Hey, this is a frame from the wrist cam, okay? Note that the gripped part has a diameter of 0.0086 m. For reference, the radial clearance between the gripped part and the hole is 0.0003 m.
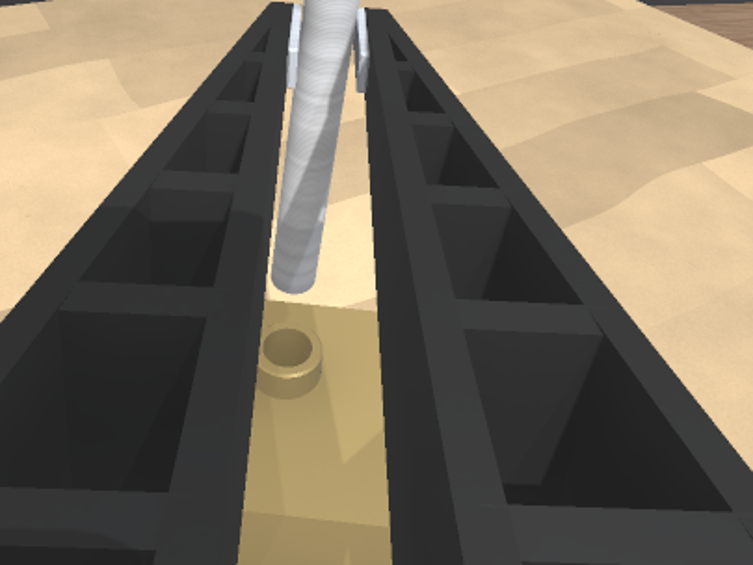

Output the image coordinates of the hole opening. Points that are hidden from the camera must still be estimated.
(287, 347)
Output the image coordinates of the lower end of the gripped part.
(292, 278)
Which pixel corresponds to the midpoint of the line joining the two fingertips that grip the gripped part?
(327, 23)
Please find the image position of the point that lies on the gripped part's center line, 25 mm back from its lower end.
(307, 175)
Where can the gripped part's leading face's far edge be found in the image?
(293, 263)
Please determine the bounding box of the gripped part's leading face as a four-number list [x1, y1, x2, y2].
[272, 263, 312, 294]
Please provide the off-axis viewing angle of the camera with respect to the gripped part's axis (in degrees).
43.7
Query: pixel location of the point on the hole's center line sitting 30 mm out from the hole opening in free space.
(296, 213)
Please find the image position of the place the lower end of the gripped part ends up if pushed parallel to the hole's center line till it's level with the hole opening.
(290, 311)
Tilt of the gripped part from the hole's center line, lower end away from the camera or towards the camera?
away
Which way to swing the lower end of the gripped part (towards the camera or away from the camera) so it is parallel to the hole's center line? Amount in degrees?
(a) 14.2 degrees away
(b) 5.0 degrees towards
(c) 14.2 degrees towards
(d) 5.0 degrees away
b
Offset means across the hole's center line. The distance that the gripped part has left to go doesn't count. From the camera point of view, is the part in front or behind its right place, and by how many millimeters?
Behind, 9.0 mm
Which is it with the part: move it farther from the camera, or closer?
Move it closer to the camera, 9.0 mm.
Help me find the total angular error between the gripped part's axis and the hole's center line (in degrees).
5.9
